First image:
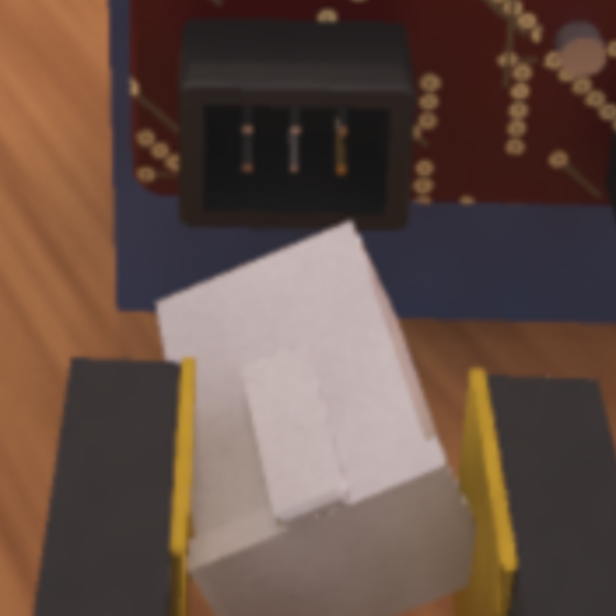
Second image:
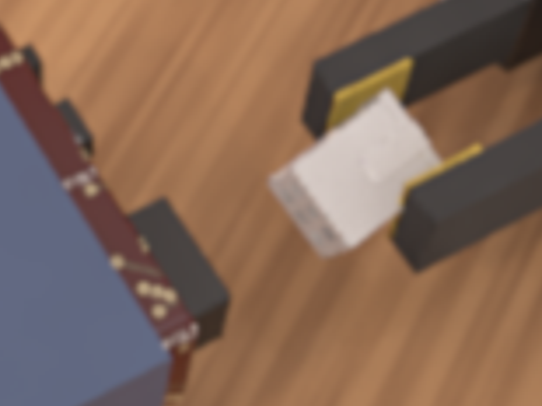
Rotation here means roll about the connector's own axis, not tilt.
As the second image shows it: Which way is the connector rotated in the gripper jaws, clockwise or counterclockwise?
Clockwise

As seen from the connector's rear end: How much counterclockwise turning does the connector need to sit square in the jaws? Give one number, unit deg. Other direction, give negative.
-22.7

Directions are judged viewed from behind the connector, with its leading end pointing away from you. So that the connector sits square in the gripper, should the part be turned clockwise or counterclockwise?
Clockwise

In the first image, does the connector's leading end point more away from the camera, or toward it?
Away

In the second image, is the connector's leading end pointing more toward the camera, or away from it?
Toward

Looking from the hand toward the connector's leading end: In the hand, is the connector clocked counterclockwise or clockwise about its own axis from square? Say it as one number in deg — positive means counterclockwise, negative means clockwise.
+22.7
